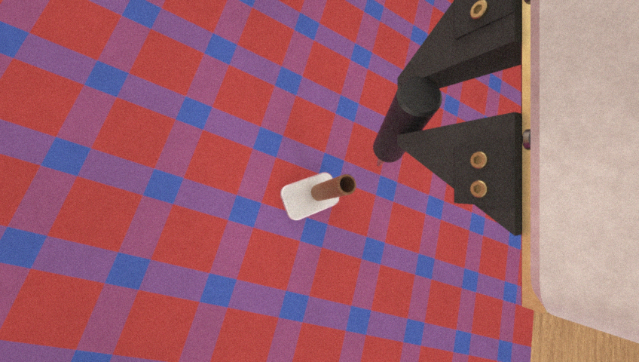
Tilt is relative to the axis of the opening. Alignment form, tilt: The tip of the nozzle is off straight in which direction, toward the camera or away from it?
The tip is off straight by 19° away from the camera.

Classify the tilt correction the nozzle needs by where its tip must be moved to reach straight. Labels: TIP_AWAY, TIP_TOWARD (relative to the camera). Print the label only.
TIP_TOWARD

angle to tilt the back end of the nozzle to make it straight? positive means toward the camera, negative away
-19°

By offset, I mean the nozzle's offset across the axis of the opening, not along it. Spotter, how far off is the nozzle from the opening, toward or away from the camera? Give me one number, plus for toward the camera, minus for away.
-16 mm

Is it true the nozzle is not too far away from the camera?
No

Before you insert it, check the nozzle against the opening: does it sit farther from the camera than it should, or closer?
Farther

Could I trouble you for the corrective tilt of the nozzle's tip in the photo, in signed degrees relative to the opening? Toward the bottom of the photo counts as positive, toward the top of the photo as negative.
-13°

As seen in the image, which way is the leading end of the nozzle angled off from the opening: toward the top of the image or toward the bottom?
bottom

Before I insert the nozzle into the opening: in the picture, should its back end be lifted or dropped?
Dropped

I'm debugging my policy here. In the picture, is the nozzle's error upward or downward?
Upward

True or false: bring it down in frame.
True

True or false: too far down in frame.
False
